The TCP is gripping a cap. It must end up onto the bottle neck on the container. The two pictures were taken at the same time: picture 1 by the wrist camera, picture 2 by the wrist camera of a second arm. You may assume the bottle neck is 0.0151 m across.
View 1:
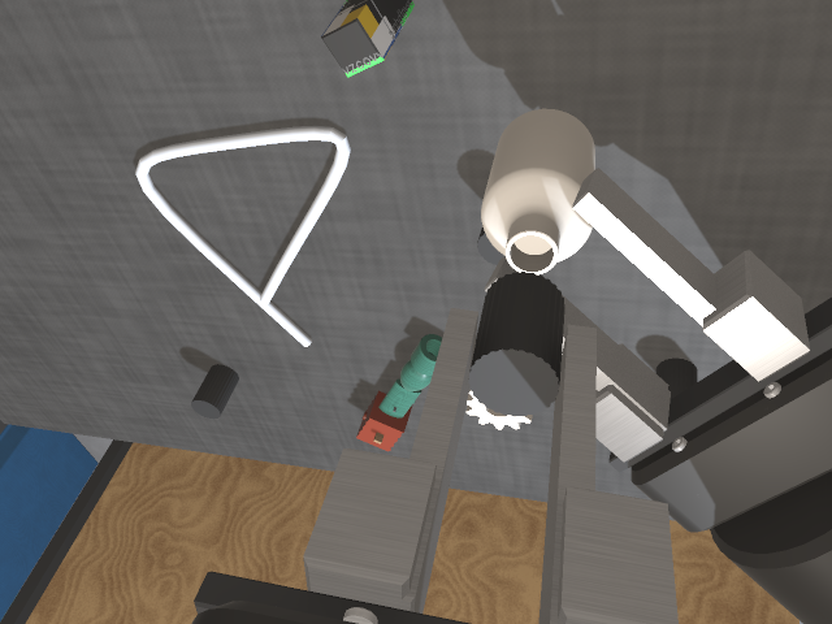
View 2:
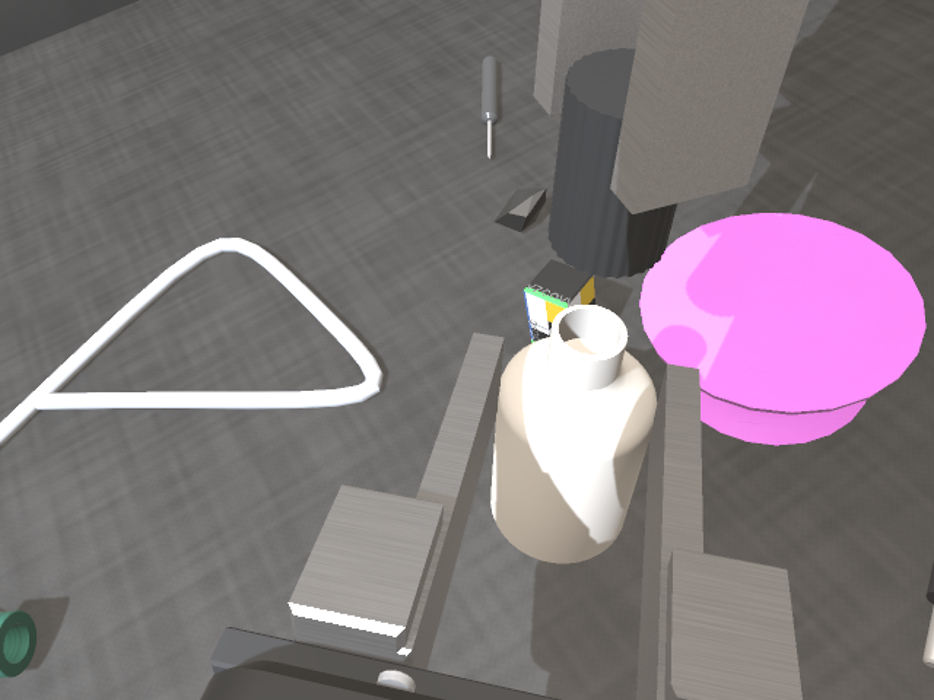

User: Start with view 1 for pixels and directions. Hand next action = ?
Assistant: It's lined up and straight, so guide it straight on.
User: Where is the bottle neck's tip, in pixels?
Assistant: (531,253)
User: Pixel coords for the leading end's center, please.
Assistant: (524,304)
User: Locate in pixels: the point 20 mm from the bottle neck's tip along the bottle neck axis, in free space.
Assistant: (525,295)
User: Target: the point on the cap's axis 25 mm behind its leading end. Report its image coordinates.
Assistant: (515,369)
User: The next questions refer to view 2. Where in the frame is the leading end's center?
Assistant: (606,237)
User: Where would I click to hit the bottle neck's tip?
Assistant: (589,330)
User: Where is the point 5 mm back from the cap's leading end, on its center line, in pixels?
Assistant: (610,215)
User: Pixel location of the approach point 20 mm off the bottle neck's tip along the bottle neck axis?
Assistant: (603,254)
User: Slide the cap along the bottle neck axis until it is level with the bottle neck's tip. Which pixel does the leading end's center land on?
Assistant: (589,330)
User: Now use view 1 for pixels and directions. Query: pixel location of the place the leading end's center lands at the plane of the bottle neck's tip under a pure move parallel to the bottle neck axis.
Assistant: (531,254)
